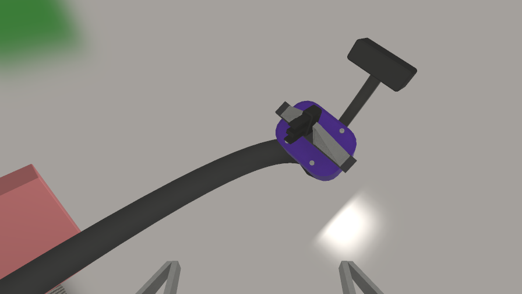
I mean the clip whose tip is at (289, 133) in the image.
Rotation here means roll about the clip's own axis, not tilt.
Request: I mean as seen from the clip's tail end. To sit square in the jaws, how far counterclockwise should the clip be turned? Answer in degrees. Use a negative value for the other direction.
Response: 7
